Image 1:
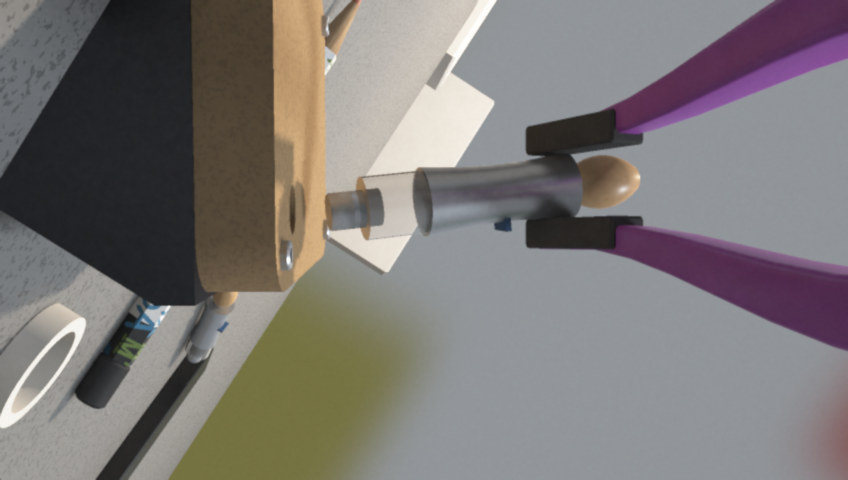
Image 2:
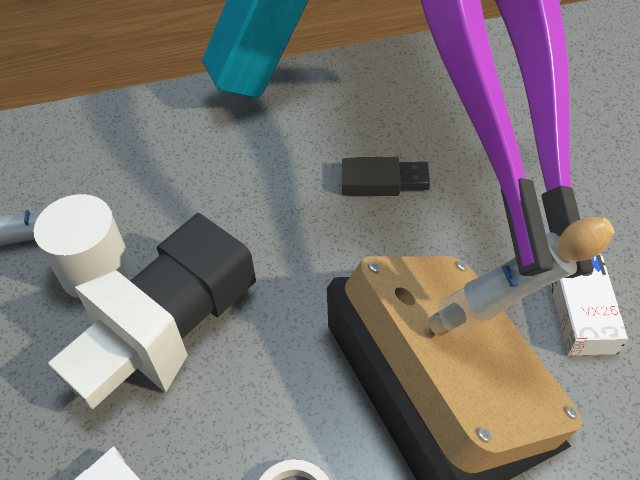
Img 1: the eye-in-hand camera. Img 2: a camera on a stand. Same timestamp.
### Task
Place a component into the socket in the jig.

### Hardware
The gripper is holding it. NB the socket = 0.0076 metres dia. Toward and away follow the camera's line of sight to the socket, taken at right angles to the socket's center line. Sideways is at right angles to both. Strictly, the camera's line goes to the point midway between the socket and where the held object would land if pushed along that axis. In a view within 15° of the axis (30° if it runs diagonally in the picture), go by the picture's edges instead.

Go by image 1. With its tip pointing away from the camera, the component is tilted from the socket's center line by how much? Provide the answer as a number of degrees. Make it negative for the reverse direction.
-14.5
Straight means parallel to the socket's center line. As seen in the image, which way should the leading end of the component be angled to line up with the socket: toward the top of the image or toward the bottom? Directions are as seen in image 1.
top
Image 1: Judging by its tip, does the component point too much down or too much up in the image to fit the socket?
down
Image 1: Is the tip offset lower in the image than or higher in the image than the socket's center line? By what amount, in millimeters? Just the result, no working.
lower, 0.4 mm
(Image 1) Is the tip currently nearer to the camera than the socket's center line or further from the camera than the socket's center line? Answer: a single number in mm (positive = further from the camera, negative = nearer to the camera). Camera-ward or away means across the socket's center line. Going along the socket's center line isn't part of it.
15.5
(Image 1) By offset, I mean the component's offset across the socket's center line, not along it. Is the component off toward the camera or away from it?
away
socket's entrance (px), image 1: (292, 209)
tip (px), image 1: (328, 212)
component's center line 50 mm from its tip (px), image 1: (588, 183)
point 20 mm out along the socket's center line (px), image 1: (422, 209)
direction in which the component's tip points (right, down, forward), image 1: [-0.95, 0.12, -0.27]
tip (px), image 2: (435, 326)
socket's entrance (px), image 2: (405, 296)
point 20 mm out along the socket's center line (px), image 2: (439, 252)
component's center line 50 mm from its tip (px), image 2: (576, 244)
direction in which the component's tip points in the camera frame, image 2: [-0.63, 0.50, 0.60]
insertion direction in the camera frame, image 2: [-0.46, 0.70, 0.54]
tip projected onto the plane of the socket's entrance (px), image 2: (428, 334)
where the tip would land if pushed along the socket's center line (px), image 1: (304, 212)
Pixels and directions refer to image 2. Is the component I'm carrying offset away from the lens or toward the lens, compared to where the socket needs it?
It's offset toward the lens.
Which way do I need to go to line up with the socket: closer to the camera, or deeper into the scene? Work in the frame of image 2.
Deeper into the scene.
